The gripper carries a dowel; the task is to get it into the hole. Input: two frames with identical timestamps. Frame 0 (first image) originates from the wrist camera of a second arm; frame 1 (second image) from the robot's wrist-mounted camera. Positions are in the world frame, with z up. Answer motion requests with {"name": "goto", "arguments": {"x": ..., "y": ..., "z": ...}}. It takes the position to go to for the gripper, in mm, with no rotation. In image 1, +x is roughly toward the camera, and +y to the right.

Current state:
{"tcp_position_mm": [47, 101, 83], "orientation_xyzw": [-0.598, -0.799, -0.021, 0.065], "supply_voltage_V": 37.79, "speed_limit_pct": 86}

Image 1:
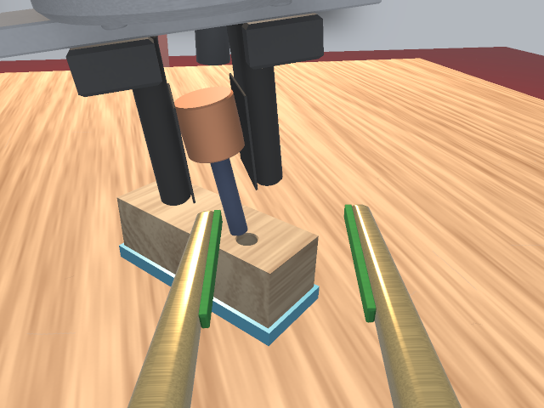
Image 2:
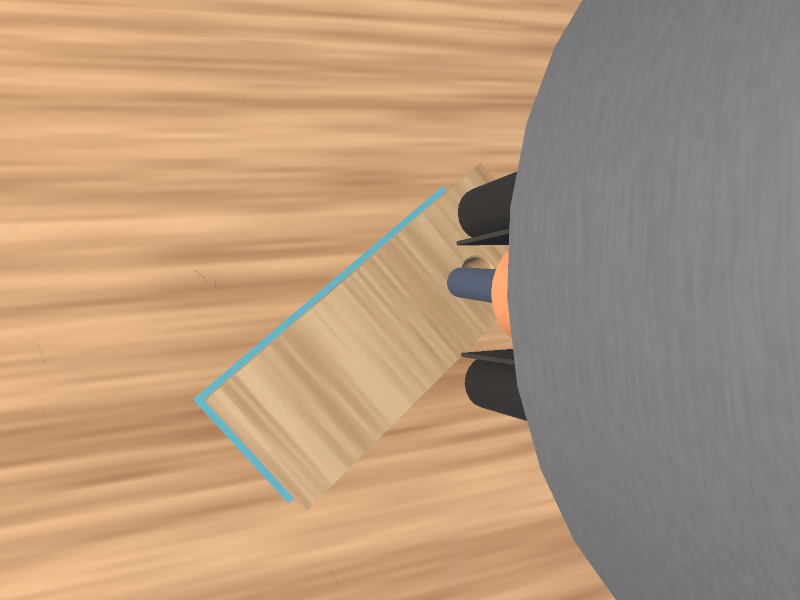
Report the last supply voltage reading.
37.79 V
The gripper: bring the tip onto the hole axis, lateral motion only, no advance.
{"name": "goto", "arguments": {"x": 51, "y": 104, "z": 83}}
